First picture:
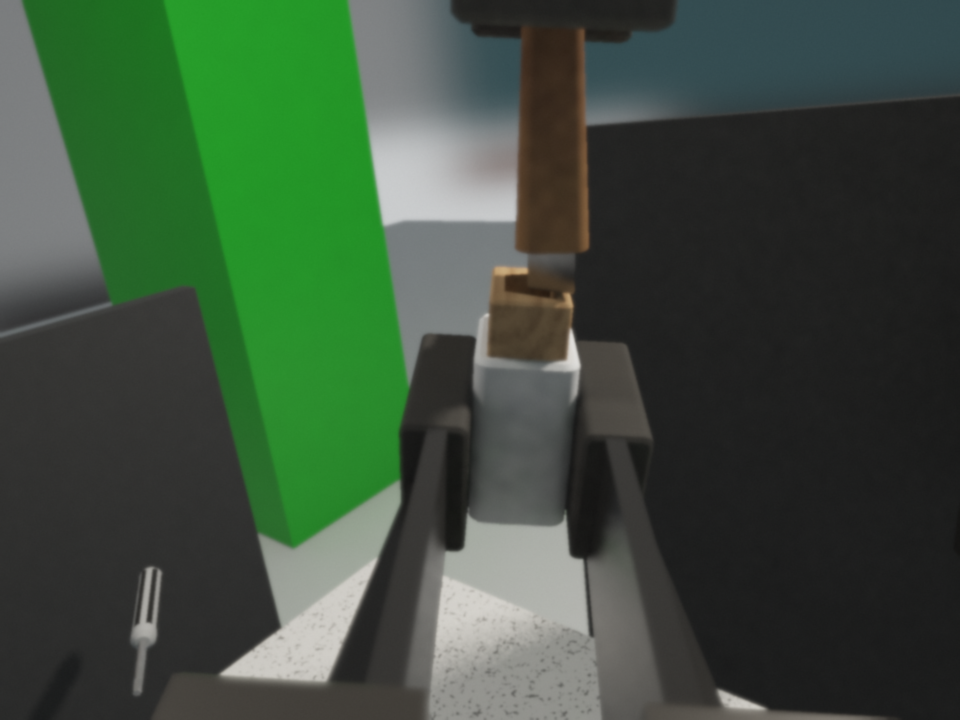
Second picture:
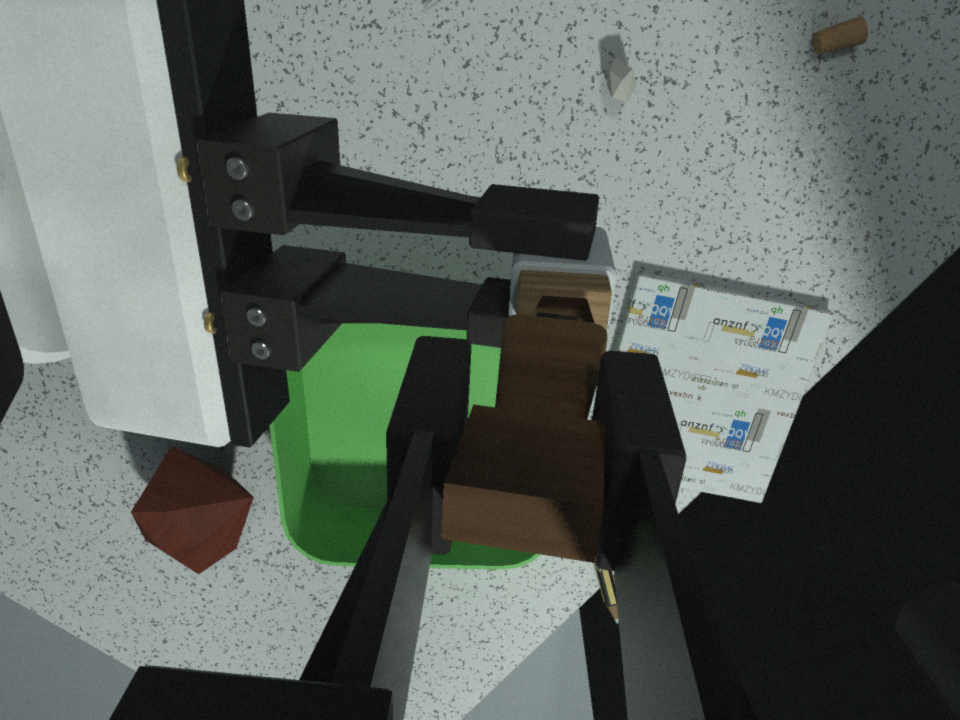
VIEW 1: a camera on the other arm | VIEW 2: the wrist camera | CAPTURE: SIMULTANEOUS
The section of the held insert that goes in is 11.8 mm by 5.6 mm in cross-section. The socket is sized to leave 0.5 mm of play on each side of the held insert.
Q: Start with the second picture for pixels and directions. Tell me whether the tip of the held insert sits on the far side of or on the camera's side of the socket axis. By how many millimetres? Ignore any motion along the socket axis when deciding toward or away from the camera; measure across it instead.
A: far side, 2.3 mm
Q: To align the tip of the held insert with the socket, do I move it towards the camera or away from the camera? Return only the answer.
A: towards
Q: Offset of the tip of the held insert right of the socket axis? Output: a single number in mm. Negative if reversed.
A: -1.3
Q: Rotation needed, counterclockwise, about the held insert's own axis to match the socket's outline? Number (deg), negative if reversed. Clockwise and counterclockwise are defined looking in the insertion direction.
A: 1
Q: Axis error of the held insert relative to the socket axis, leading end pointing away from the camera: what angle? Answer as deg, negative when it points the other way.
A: 5
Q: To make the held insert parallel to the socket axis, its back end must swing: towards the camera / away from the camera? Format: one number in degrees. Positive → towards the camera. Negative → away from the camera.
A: -5
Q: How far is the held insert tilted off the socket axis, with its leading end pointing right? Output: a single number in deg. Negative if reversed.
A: 5
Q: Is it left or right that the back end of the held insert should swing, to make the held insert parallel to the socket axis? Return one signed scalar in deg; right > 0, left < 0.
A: 5
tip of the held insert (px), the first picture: [549, 277]
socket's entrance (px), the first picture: [529, 283]
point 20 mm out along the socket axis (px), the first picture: [540, 121]
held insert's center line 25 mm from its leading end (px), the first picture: [550, 67]
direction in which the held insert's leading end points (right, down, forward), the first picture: [0.04, 0.89, 0.46]
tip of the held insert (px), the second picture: [556, 327]
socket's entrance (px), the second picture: [562, 313]
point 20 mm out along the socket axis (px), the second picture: [566, 368]
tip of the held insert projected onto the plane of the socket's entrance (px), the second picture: [556, 324]
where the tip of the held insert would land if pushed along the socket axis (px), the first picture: [548, 286]
